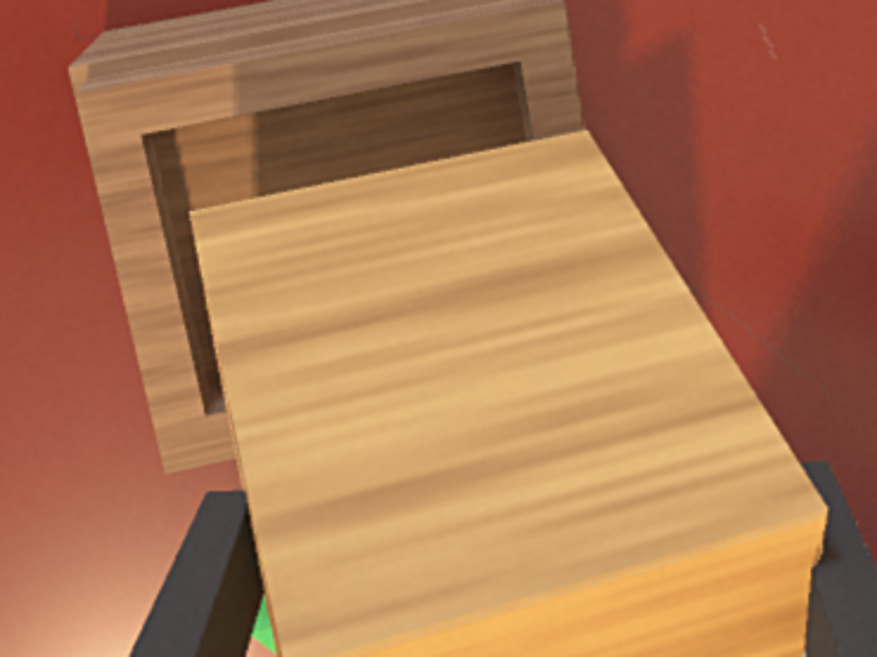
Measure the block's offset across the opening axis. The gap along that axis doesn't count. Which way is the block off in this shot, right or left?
It's off to the right.

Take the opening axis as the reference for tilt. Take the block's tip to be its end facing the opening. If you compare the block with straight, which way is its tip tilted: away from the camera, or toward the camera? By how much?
Toward the camera, 23 degrees

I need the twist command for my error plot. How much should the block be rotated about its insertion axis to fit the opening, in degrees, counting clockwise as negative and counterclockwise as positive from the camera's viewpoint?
3°

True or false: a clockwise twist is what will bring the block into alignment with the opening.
False

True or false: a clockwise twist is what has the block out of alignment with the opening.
True

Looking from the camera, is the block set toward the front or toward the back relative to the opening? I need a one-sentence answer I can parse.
It is set toward the back.

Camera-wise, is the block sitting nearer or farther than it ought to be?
farther

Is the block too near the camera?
No

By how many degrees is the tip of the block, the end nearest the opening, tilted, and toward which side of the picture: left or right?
7° to the left
